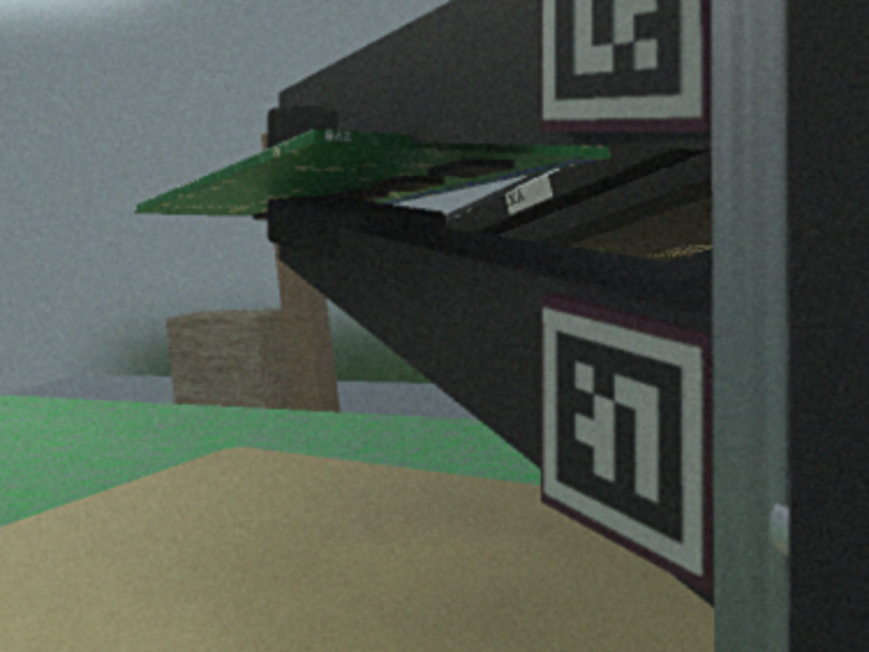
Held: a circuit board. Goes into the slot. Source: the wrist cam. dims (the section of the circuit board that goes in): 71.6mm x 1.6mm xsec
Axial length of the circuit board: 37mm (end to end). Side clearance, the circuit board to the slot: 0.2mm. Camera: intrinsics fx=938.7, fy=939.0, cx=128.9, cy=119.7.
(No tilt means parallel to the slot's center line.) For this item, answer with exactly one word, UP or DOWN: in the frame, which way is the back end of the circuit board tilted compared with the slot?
UP
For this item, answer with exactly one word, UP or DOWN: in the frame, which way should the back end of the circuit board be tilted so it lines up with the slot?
DOWN
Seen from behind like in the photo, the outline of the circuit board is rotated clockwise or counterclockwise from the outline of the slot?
clockwise
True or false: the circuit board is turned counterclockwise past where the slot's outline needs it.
False
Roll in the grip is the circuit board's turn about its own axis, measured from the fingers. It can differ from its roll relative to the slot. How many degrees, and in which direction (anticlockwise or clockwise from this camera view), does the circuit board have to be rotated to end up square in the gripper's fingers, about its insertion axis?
11°, clockwise
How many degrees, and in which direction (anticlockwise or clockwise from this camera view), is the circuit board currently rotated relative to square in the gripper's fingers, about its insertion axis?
11°, anticlockwise
